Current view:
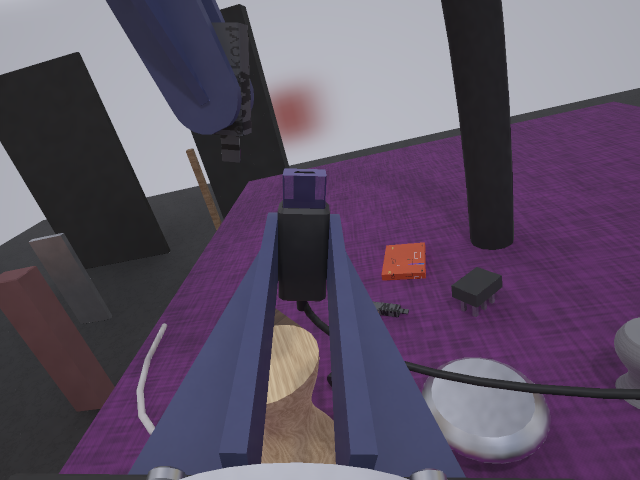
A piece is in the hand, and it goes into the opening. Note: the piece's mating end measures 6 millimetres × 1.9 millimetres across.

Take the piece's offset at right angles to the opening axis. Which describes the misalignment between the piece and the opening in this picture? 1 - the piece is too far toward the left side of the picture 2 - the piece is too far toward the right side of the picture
1
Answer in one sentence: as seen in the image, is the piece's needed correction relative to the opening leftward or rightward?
Its needed correction is rightward.
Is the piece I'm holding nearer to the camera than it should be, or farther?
It's farther than it should be.
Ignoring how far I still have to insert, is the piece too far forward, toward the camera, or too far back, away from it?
It's too far back.
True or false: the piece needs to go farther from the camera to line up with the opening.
False
